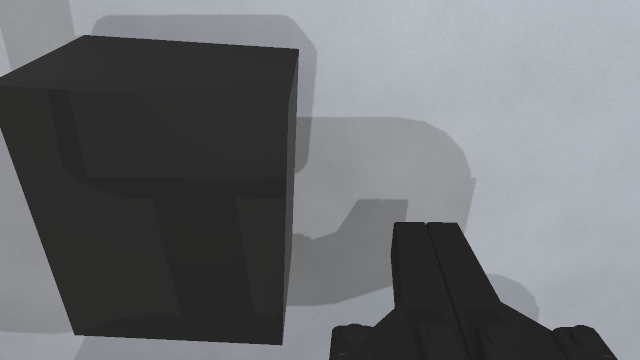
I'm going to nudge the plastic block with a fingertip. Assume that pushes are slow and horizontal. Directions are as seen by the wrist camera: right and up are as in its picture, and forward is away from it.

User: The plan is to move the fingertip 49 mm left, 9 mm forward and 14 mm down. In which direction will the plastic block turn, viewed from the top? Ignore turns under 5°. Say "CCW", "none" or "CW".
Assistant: CW

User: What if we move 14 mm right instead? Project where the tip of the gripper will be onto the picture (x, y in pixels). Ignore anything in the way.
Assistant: (478, 239)

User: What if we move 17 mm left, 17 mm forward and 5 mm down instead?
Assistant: (353, 248)

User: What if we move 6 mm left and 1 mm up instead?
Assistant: (400, 235)

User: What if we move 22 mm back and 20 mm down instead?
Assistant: (449, 352)

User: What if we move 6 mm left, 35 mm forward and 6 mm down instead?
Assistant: (381, 244)

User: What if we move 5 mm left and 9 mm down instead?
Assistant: (403, 275)

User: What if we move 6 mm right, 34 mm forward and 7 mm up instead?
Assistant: (417, 204)
